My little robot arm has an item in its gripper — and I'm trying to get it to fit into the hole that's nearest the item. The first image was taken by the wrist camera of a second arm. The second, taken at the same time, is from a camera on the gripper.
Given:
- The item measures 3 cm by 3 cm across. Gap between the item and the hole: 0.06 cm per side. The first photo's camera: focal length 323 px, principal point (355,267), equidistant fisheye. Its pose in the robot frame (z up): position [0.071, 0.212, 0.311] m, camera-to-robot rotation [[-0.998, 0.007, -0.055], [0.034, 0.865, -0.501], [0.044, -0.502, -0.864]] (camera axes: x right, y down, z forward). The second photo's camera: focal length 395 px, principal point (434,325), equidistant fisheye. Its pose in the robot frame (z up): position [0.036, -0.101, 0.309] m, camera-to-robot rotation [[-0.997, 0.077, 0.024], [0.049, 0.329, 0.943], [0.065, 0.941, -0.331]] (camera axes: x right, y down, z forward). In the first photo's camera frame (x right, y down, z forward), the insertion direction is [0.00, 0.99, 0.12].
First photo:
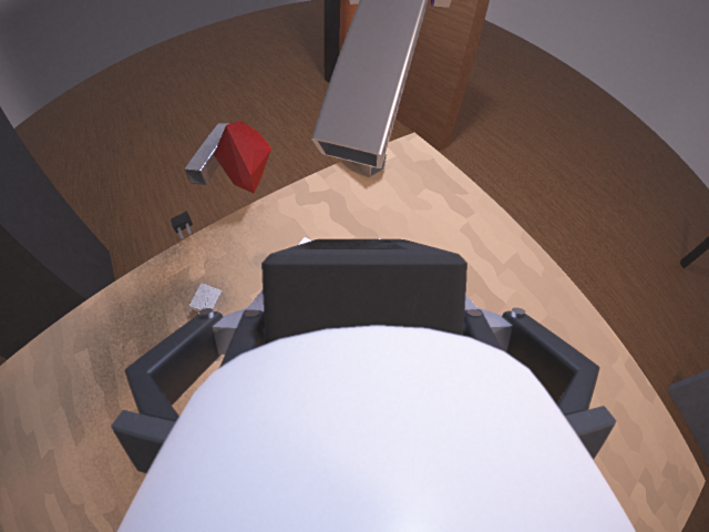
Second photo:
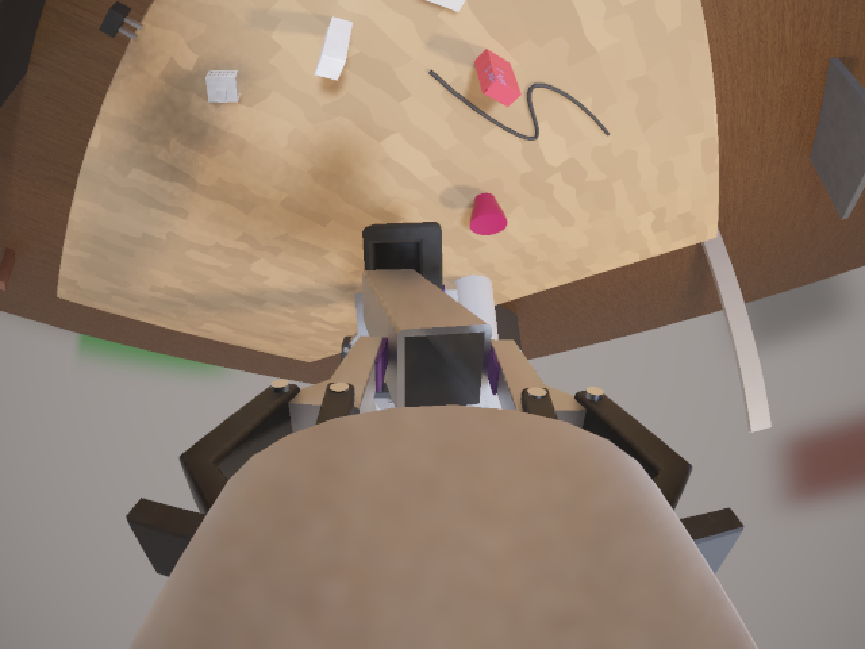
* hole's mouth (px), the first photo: (351,240)
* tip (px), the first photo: (349,154)
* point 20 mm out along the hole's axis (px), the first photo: (351,198)
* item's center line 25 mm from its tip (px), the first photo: (364,104)
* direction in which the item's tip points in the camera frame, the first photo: [-0.27, 0.96, 0.12]
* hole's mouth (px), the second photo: (396,266)
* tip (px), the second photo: (389,295)
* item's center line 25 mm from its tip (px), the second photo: (396,306)
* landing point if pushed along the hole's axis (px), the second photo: (395,282)
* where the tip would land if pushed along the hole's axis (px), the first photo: (349,241)
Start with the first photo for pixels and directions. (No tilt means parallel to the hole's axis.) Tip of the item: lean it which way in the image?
Right
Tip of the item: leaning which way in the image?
Left
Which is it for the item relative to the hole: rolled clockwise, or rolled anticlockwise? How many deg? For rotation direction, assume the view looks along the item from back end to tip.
3° clockwise
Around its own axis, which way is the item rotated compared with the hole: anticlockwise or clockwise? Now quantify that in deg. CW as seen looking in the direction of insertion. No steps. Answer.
3° clockwise
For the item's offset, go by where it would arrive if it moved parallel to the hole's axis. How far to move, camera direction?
10 mm away from the camera.
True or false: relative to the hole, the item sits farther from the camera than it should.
False
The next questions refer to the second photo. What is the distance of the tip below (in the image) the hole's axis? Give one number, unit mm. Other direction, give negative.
11
